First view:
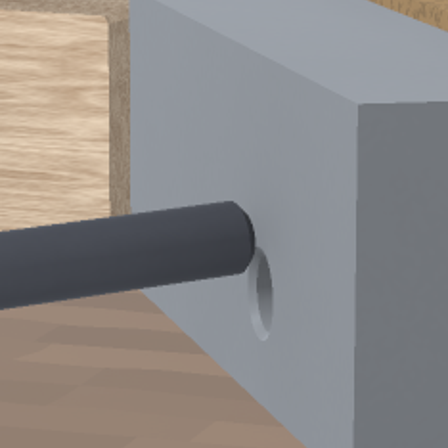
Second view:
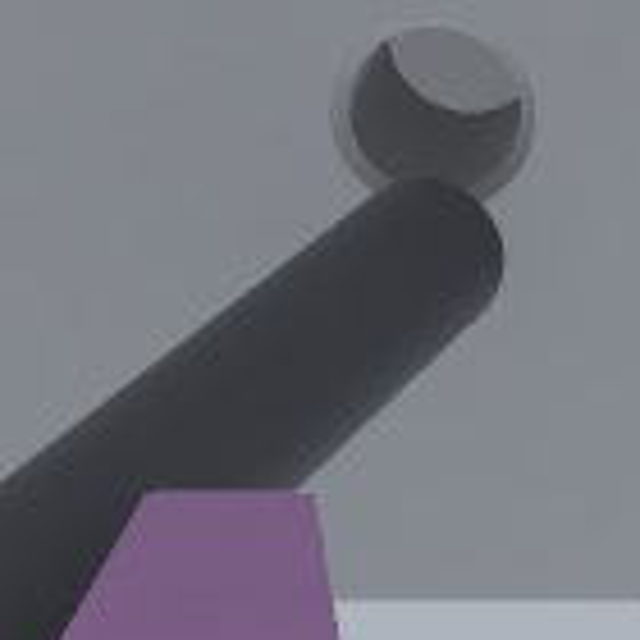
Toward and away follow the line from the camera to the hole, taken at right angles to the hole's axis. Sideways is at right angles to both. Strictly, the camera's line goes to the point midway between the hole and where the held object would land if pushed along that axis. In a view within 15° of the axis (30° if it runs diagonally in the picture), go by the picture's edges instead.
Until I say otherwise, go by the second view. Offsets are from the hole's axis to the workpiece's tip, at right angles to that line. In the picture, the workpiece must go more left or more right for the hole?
More left
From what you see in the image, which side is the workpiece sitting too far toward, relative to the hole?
The right
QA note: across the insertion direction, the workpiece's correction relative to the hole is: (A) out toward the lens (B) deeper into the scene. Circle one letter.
A
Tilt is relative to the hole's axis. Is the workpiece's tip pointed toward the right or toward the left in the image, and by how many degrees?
Toward the right, 10°
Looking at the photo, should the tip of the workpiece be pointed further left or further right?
It should be pointed further left.
